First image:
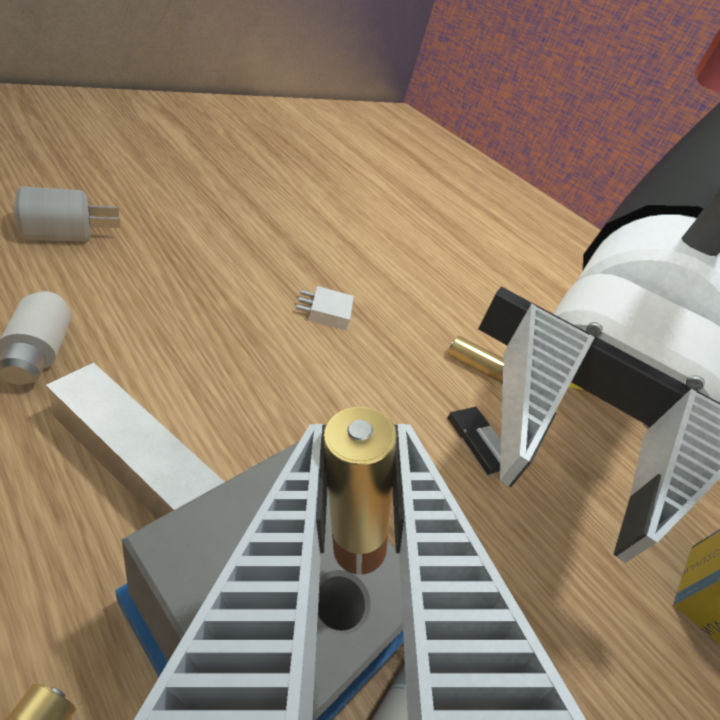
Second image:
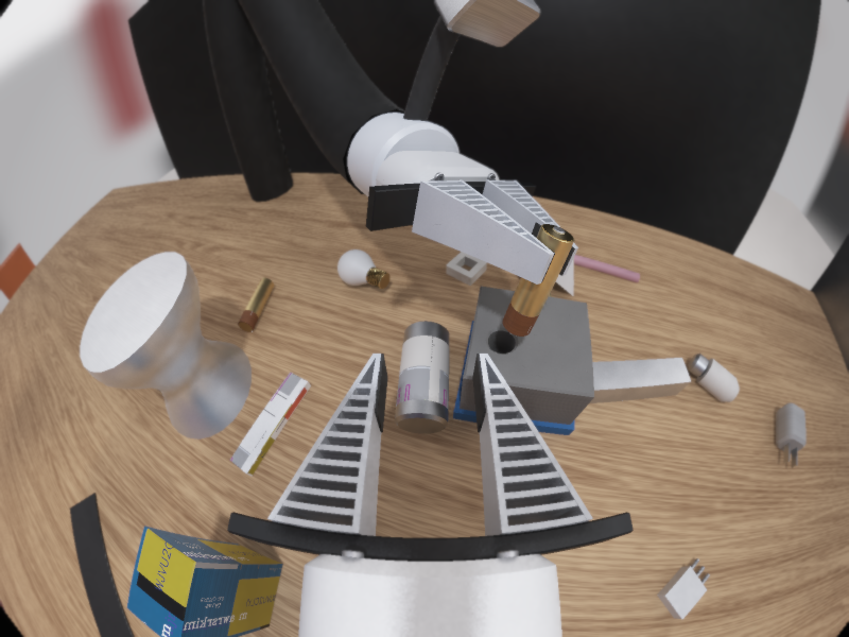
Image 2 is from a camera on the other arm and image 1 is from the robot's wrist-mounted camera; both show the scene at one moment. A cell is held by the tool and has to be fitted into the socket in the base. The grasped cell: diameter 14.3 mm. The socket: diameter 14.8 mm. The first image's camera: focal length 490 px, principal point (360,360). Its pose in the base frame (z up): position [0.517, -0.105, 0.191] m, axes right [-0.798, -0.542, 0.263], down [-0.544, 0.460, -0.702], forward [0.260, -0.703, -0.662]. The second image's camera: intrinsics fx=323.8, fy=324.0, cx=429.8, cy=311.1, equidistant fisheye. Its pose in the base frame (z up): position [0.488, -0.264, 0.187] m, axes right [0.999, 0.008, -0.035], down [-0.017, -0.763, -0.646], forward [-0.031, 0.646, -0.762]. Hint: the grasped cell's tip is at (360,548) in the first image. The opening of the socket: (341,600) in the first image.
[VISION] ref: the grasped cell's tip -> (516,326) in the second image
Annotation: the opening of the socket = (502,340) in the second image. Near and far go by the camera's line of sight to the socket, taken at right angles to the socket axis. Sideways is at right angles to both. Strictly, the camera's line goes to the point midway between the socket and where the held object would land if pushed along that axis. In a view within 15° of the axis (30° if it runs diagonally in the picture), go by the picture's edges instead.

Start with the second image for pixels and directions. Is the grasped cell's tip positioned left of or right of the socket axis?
right

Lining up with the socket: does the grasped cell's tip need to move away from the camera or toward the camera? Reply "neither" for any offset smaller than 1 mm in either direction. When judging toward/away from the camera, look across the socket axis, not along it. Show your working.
The second image: lower end at (516,326), socket at (502,340)
The first image: lower end at (360,548), socket at (341,600)
Let g be the gap along the axis, d the offset away from the second image's camera, and s the offset to the right in the second image
s ≈ 5.1 mm
In the second image it looks 8.1 mm out along the axis: 0.59 g + 0.81 d - 0.02 s = 8.1
In the first image it looks 13.1 mm out along the axis: 0.41 g - 0.84 d + 0.35 s = 13.1
Solving: g = 19.4 mm, d = -4.0 mm
Answer: away

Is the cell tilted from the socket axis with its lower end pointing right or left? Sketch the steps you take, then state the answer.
Lower end at (516,326)
50 mm back along its center line: (558,232)
If it were straight, that would be at (538,240)
The difference has a component of 19.3 px right
At about 2.65 px/mm, that's 19.3 / 2.65 = 7.3 mm
Its back end leans asin(7.3 / 50) = 8° that way, so its lower end points left
Answer: left

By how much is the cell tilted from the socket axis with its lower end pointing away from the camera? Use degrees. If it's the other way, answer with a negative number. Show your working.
Lower end at (516,326)
50 mm back along its center line: (558,232)
If it were straight, that would be at (538,240)
The difference has a component of 16.4 px away from the camera
At about 1.49 px/mm, that's 16.4 / 1.49 = 11.0 mm
Its back end leans asin(11.0 / 50) = 13° that way, so its lower end points toward the camera
Answer: -13

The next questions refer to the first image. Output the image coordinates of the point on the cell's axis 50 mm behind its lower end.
(360,432)

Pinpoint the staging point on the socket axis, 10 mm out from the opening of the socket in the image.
(350,586)

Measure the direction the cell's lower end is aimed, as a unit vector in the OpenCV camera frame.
[0.00, 0.72, 0.69]

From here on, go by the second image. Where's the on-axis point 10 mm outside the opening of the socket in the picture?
(504,328)

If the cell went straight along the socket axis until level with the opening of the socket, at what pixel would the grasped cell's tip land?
(509,349)

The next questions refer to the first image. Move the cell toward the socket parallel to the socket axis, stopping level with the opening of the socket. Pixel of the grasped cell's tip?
(342,577)

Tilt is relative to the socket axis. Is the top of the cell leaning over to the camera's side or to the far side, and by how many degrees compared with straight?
To the camera's side, 8 degrees.

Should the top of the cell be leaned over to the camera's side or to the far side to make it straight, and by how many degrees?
To the far side, 8 degrees.
